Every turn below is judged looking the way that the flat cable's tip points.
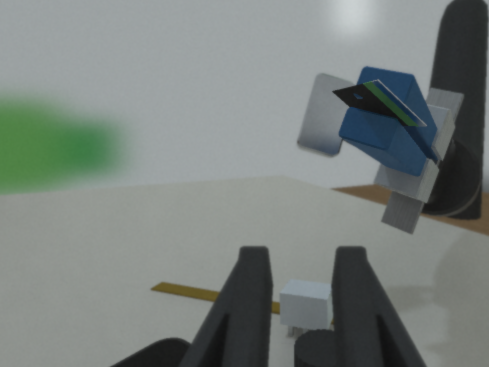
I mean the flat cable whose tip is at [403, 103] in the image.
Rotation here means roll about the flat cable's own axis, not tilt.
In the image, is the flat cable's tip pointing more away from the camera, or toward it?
Toward
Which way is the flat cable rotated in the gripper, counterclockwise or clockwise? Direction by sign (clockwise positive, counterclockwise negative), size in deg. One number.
-16
